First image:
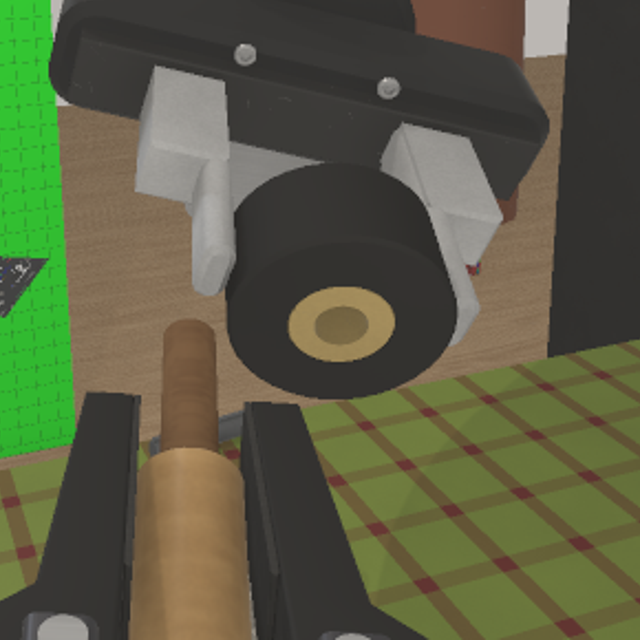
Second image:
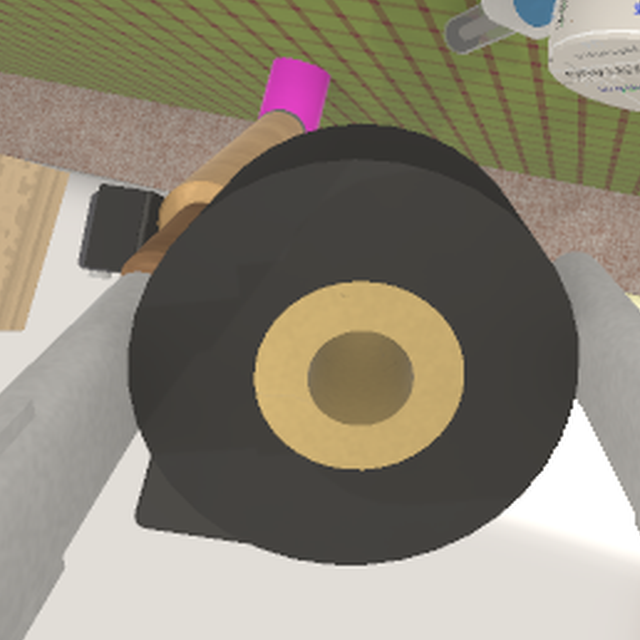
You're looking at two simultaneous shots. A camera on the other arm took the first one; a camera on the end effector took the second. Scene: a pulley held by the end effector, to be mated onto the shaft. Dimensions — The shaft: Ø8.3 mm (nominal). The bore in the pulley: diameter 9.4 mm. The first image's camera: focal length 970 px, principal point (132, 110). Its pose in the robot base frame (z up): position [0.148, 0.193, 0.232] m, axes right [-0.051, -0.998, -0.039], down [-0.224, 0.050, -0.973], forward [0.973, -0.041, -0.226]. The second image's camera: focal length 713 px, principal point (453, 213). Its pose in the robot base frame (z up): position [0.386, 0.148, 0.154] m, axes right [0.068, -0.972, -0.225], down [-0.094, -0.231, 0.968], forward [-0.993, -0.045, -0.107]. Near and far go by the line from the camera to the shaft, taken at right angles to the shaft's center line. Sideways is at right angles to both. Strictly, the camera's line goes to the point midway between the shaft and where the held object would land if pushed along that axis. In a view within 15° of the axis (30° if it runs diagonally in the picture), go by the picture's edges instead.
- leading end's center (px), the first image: (341, 325)
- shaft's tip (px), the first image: (189, 332)
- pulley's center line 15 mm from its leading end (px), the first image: (331, 266)
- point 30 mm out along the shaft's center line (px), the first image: (189, 213)
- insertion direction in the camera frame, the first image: [-0.05, 0.54, -0.84]
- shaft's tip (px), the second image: (150, 284)
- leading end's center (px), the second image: (365, 291)
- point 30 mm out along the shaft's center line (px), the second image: (43, 407)
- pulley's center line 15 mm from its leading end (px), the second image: (362, 350)
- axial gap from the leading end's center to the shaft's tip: 10.8 mm
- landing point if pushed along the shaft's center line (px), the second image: (367, 261)
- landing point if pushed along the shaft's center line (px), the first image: (349, 373)
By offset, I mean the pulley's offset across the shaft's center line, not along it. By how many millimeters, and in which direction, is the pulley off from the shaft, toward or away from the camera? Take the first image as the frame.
11.9 mm away from the camera
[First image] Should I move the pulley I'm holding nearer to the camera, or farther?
I should move it nearer.
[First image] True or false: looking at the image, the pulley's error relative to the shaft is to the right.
True
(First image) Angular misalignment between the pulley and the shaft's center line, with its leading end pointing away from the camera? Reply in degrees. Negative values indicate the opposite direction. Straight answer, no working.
0
